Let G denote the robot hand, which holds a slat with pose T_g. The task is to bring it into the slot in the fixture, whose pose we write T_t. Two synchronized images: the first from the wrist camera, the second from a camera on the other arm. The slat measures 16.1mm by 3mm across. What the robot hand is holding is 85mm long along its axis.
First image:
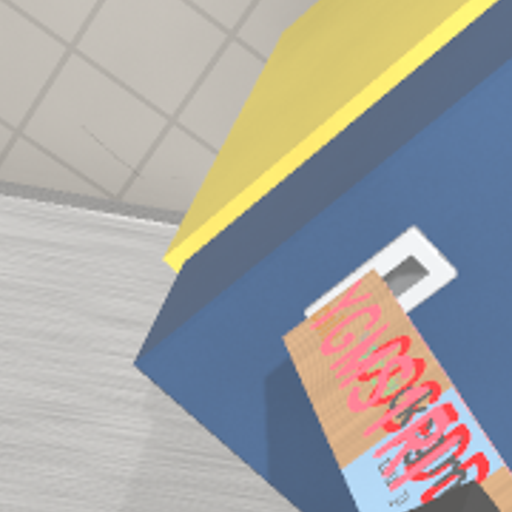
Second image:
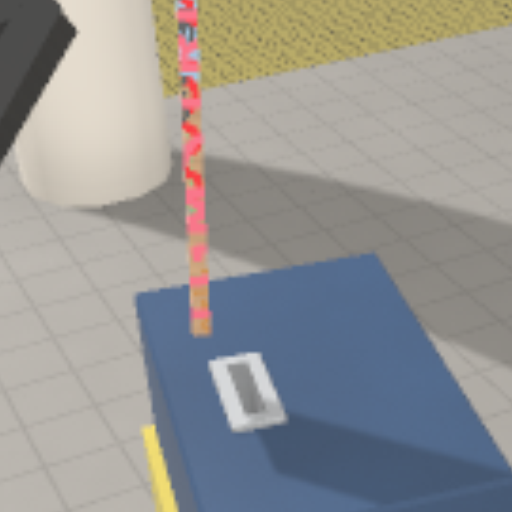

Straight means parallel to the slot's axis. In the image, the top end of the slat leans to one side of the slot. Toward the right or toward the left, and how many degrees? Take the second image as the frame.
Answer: Toward the right, 4°
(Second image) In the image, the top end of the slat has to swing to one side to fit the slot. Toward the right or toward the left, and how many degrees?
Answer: Toward the left, 4°
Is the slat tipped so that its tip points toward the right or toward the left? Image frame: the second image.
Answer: Its tip points toward the left.
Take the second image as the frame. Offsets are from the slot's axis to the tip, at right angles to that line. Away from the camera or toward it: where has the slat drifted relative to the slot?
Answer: Toward it
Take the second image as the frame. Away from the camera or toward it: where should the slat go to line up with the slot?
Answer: Away from it
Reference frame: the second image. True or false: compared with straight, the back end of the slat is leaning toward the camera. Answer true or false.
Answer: false
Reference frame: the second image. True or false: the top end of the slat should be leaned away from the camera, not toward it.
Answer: False
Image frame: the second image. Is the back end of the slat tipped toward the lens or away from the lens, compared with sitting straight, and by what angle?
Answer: Away from the lens, 20°
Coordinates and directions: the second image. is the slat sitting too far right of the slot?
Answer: no
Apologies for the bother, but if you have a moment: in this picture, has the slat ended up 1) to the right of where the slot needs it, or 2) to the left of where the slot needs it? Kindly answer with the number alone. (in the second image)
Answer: 2
